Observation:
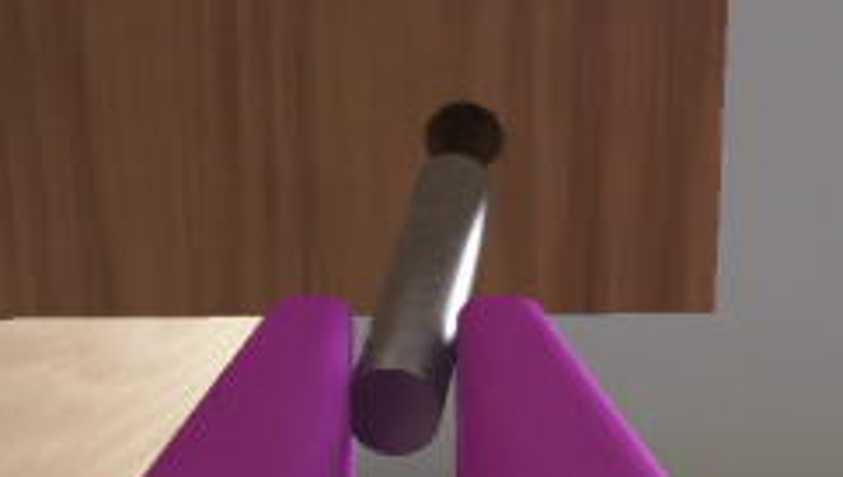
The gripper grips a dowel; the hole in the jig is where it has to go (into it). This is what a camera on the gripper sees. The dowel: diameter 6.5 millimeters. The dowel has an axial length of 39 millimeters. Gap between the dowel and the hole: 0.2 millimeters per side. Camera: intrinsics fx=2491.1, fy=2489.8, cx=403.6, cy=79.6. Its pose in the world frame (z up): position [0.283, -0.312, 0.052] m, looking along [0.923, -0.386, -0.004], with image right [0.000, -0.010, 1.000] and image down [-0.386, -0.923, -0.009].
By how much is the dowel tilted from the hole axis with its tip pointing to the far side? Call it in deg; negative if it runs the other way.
4

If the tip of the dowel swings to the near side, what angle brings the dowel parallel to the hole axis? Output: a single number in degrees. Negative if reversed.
4

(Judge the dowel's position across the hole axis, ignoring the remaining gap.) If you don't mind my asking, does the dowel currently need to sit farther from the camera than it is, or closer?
farther

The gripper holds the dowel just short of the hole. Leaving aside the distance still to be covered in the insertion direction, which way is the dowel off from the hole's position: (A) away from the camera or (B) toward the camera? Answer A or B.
B

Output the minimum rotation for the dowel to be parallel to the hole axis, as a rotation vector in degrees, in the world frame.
[0, 7, 3]

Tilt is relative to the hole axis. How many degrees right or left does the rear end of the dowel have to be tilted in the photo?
7° right.

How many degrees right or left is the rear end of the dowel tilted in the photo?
7° left.

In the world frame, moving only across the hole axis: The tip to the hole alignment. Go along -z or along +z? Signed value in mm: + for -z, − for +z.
-1.0
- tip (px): (454, 191)
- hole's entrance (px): (463, 140)
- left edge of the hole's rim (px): (424, 142)
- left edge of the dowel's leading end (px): (414, 191)
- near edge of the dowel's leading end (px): (452, 153)
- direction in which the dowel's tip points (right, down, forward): [0.12, -0.33, 0.94]
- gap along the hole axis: 13.3 mm
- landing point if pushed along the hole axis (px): (451, 125)
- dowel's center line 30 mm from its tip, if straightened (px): (462, 374)
